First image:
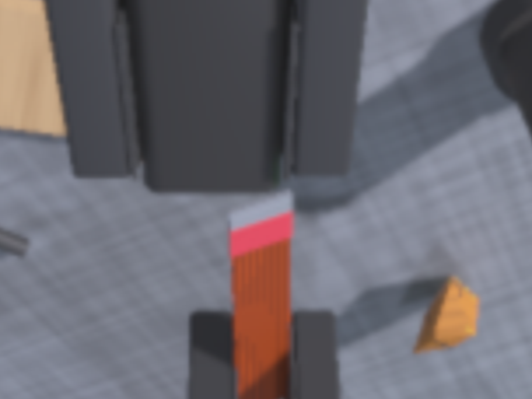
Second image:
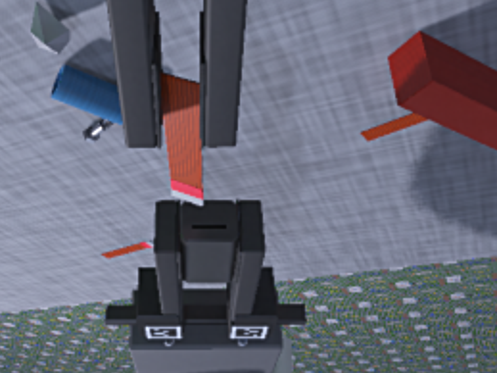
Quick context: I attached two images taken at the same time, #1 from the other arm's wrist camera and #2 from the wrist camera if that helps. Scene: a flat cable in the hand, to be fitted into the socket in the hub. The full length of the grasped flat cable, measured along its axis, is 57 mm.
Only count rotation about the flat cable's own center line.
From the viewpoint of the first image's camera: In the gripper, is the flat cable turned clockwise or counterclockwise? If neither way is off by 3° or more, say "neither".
Counterclockwise
